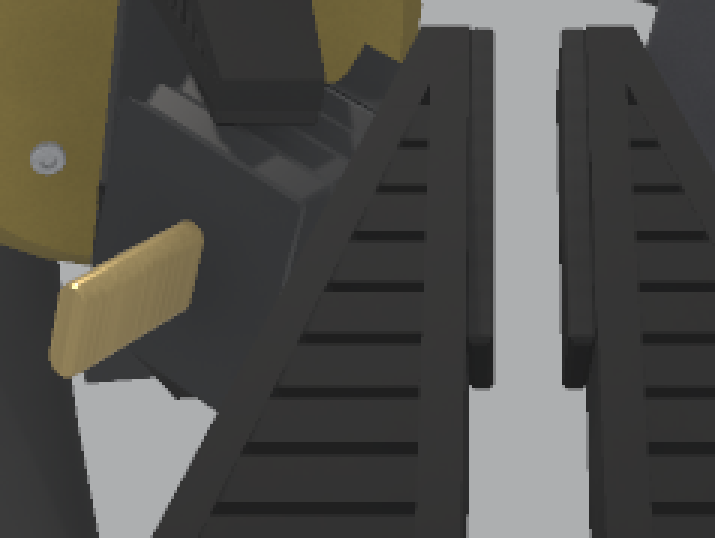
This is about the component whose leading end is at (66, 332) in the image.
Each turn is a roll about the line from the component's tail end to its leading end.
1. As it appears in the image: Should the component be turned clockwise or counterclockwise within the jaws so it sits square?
Counterclockwise

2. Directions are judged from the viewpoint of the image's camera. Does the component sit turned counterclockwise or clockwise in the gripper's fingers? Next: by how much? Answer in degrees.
4° clockwise

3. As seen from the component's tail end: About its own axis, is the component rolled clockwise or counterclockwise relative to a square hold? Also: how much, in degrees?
4° counterclockwise
